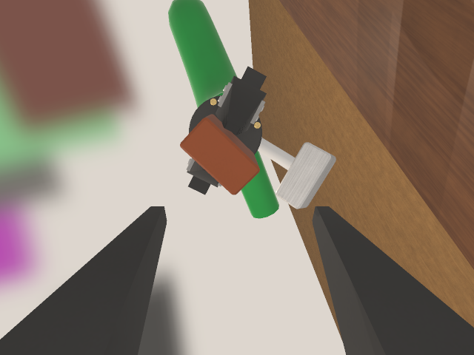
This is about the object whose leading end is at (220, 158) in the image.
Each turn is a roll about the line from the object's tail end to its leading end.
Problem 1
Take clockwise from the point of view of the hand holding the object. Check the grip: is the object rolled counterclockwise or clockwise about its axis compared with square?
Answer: counterclockwise
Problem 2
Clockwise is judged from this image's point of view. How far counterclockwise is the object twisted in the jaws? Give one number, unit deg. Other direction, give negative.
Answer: -17
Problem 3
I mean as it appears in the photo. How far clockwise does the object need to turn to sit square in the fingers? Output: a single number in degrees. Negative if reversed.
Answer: -17
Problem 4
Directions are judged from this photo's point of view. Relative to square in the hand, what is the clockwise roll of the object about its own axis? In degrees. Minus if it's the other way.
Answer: 17
